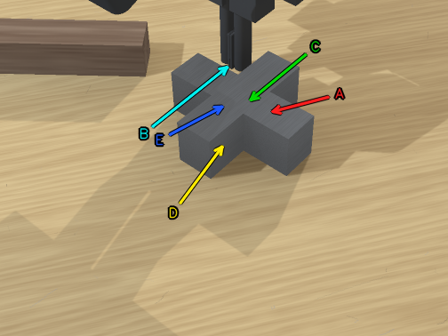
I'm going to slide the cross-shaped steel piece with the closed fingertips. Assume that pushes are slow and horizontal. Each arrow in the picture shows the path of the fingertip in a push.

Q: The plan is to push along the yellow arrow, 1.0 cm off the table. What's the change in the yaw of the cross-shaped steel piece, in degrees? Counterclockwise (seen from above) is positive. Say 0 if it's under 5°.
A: 0
